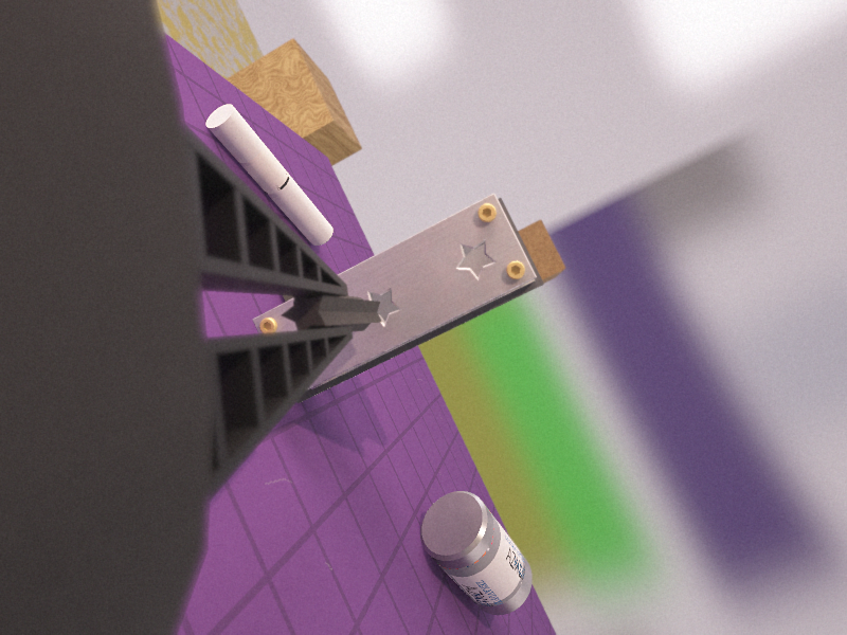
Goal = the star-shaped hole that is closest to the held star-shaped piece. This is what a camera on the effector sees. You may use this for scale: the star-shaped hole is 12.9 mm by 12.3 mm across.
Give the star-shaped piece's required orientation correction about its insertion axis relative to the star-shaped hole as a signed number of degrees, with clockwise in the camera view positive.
-20°
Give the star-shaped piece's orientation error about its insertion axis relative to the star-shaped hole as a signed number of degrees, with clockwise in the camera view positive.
20°
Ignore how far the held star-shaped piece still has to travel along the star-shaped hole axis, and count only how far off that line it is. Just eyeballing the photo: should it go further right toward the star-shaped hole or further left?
It should go further right.
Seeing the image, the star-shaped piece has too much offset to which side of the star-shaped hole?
The left
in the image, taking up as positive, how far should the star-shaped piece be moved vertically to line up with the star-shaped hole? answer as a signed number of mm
+2.6 mm
